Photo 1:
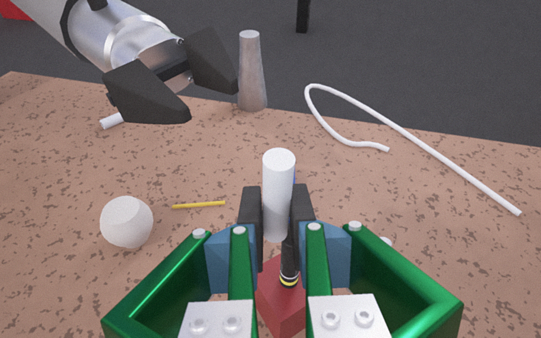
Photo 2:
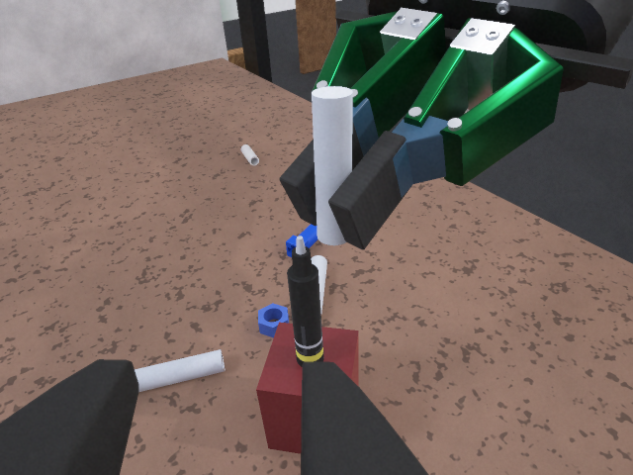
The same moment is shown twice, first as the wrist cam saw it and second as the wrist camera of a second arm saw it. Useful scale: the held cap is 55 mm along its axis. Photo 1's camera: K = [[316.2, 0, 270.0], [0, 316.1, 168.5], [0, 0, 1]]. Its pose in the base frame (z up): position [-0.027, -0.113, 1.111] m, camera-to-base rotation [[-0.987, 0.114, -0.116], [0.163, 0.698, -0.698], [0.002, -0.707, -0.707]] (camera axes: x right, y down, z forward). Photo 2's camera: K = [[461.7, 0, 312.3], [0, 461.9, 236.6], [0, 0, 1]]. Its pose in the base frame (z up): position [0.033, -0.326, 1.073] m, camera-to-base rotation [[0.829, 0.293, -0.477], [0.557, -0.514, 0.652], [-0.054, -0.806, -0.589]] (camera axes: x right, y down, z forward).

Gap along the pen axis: 1 mm
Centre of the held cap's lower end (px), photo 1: (275, 232)
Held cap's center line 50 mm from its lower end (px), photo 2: (332, 108)
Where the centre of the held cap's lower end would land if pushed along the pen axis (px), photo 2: (334, 238)
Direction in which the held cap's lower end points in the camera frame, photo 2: [0.04, 0.83, 0.56]
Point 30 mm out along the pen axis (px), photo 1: (297, 183)
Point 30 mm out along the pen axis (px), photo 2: (293, 168)
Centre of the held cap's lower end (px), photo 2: (334, 236)
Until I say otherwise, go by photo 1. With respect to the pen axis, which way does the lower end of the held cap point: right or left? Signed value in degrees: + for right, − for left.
-1
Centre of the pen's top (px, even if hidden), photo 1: (294, 220)
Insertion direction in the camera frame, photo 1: [0.00, 0.71, 0.71]
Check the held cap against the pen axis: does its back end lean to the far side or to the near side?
Near side
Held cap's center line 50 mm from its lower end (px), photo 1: (278, 167)
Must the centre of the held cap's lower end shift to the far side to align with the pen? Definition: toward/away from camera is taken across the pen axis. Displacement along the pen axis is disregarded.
Yes
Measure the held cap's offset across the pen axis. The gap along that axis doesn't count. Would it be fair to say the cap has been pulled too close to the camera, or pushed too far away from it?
pulled
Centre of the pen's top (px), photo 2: (299, 237)
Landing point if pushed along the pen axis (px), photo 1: (275, 232)
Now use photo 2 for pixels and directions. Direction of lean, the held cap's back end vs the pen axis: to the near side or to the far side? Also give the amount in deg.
Far side, 2°
